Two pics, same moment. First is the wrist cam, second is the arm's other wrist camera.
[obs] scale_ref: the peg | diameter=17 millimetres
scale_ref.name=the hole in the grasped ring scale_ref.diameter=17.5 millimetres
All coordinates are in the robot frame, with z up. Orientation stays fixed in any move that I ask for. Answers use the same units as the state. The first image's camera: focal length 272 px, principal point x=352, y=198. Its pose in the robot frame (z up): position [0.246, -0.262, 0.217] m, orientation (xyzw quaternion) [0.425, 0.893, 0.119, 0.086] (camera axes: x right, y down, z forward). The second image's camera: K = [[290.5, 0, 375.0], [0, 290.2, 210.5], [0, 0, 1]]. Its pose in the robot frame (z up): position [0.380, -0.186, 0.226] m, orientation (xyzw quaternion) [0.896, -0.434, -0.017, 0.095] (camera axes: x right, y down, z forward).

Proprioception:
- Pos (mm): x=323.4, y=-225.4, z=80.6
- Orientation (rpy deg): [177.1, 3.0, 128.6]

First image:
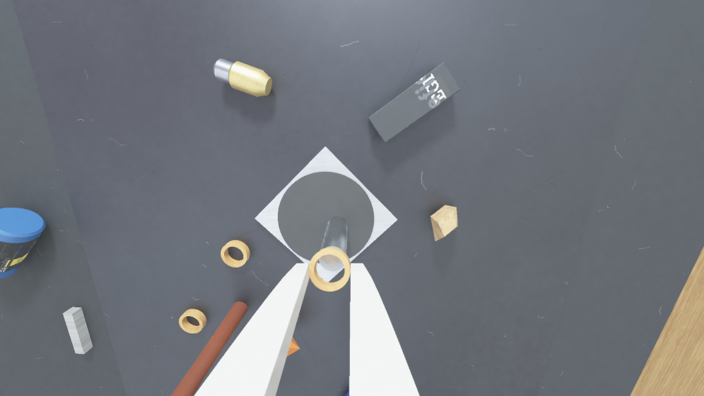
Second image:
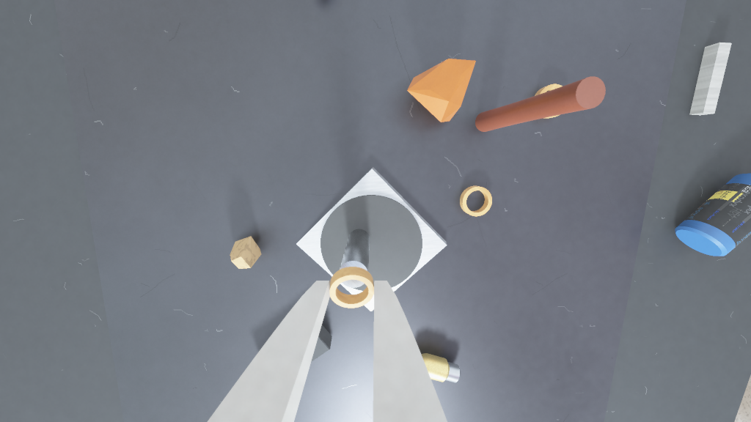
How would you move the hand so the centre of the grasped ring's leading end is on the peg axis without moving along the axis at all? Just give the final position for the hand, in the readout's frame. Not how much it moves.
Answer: x=323.3, y=-225.5, z=80.6
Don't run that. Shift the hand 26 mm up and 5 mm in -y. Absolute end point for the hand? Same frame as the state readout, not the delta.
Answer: x=323.4, y=-230.4, z=106.6
